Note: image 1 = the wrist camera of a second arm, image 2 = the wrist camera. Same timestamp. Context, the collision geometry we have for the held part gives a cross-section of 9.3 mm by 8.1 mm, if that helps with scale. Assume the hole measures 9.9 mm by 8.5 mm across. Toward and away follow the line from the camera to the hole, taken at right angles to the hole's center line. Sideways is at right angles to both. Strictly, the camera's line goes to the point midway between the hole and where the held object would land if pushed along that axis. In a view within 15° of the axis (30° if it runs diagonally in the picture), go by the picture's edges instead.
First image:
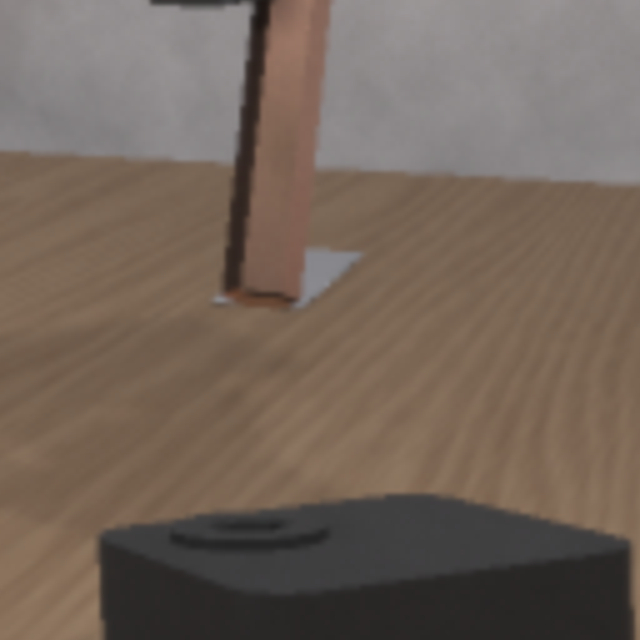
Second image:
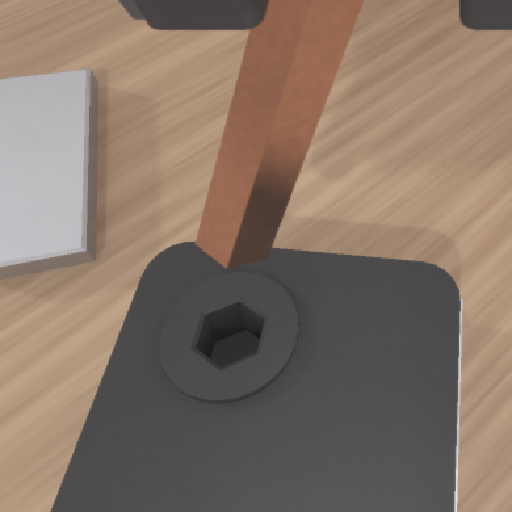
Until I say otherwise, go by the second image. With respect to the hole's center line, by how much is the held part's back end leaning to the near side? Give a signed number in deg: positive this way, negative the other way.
-2
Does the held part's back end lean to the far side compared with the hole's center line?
Yes
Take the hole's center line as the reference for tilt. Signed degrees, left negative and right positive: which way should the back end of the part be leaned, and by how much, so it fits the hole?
-17°
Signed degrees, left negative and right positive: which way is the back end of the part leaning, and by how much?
+17°
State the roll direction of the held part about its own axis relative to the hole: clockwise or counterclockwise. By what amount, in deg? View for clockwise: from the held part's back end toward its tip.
1 degree counterclockwise
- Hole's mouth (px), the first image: (248,524)
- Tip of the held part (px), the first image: (260,302)
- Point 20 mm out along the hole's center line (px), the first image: (242,355)
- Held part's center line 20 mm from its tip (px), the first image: (277,137)
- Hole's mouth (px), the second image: (230,331)
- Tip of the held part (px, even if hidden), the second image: (235,238)
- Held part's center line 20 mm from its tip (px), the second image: (273,118)
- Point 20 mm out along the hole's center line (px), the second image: (212,266)
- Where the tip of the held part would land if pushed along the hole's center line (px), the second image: (254,327)
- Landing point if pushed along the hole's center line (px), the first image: (268,520)
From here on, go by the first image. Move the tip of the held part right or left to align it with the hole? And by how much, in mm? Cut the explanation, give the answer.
2.3 mm left
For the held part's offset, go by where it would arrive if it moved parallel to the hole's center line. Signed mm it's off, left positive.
-2.3 mm
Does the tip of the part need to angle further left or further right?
Further right
